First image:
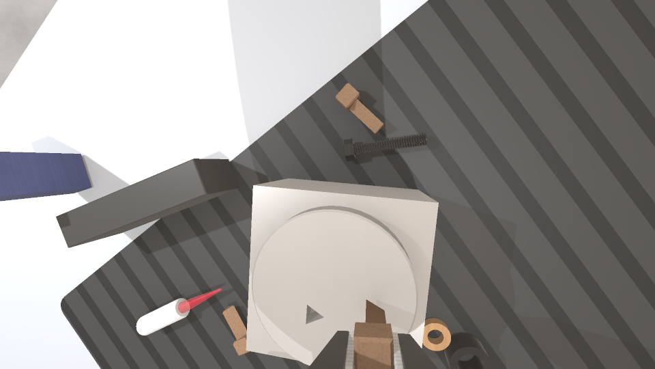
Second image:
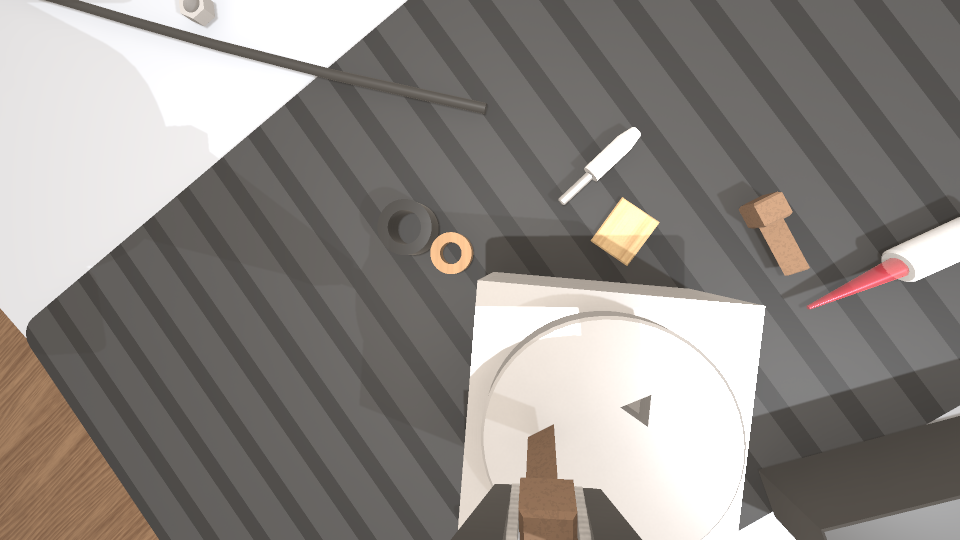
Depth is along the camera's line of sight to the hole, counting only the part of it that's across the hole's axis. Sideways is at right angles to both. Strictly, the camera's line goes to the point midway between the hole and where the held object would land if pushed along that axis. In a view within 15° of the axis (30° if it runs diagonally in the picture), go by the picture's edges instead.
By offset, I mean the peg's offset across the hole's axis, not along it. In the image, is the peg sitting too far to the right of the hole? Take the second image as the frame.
No
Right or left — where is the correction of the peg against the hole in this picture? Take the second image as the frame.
Right
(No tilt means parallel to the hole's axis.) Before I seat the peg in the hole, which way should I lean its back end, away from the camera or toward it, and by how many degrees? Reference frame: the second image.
Toward the camera, by 7 degrees.
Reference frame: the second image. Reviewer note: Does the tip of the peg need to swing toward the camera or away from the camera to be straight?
The tip needs to swing 7° away from the camera.
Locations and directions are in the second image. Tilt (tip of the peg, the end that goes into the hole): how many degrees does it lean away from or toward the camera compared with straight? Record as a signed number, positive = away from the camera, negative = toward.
-7°
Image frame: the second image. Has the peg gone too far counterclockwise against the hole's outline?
Yes
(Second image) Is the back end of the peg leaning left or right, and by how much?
Left, 4°
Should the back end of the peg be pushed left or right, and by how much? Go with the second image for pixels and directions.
Right, 4°
